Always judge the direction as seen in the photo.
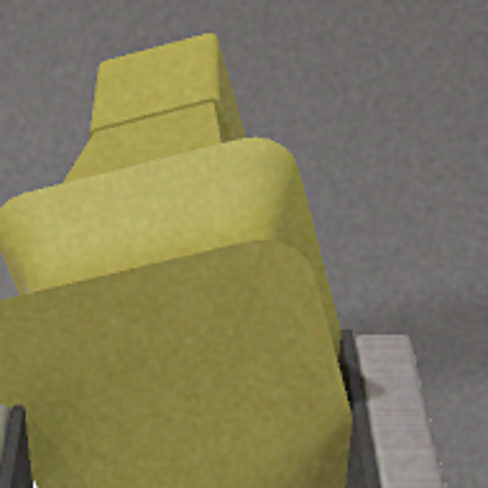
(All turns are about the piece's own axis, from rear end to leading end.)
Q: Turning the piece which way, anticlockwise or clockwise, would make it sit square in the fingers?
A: Clockwise
